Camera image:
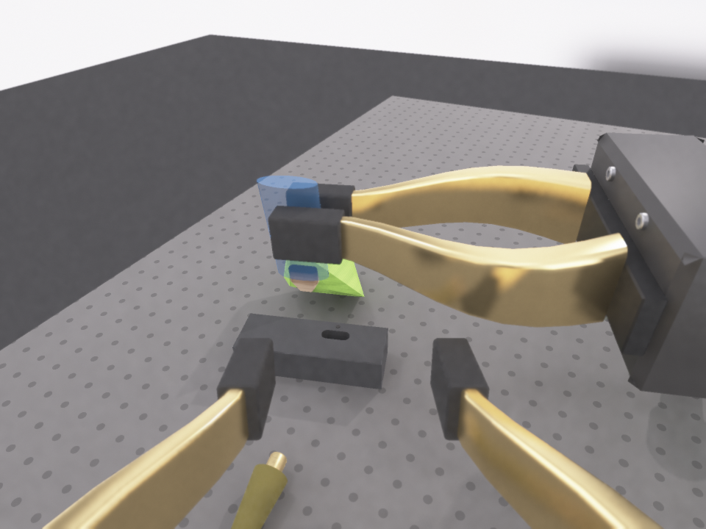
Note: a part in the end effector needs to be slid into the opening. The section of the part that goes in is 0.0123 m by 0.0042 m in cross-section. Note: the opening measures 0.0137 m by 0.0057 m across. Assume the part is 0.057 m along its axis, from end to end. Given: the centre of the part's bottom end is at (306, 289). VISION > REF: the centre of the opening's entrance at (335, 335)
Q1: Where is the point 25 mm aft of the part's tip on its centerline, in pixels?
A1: (298, 248)
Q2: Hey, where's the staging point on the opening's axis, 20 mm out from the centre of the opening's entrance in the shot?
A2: (333, 303)
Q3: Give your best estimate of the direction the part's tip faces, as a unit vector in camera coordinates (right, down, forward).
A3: [0.05, 0.69, 0.72]
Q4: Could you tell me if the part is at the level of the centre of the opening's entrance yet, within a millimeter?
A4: No
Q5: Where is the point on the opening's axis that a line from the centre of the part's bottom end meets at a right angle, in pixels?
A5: (332, 285)
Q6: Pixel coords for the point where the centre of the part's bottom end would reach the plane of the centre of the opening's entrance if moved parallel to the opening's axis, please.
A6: (311, 338)
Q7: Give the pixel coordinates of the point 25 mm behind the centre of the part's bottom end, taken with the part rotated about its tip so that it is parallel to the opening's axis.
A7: (301, 241)
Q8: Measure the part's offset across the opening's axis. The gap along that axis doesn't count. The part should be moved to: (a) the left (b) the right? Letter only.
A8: b
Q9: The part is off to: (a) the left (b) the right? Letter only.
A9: a
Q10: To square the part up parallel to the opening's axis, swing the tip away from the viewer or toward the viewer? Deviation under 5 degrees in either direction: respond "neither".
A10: Toward
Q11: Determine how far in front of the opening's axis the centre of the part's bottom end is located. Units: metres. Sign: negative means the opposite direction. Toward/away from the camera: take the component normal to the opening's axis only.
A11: 0.0009
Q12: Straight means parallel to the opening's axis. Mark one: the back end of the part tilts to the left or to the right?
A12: left
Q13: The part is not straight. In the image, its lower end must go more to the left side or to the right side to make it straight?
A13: left
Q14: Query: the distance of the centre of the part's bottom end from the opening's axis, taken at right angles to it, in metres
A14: 0.0113
